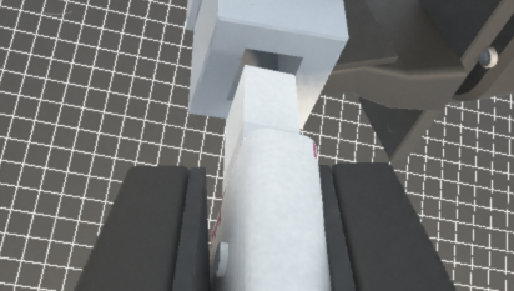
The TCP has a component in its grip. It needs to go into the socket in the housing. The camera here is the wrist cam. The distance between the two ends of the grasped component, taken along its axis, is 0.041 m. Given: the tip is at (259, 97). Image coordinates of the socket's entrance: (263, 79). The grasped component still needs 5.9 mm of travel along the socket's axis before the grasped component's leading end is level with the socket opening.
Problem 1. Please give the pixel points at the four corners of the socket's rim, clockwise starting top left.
(245, 48), (303, 57), (280, 107), (226, 100)
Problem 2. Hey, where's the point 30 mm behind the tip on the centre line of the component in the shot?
(262, 274)
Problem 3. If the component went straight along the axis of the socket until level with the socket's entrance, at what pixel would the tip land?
(259, 67)
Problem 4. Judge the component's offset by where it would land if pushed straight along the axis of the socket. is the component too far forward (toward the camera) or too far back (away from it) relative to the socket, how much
too far forward, 3.0 mm
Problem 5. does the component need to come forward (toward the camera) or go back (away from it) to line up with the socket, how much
back, 3.0 mm
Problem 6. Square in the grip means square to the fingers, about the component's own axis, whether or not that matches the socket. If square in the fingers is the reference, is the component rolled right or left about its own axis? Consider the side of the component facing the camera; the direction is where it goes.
right
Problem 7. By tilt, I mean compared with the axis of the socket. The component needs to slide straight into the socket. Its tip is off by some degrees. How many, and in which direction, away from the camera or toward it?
11 degrees, away from the camera.
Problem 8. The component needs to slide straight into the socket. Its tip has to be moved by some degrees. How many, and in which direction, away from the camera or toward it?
11 degrees, toward the camera.
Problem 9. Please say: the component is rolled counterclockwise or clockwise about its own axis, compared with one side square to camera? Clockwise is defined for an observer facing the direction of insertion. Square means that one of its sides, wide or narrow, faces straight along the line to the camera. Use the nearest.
clockwise
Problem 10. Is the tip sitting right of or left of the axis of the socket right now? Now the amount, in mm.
left, 0.7 mm
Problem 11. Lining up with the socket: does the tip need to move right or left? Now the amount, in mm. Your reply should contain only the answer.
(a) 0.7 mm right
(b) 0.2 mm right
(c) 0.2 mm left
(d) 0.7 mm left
a
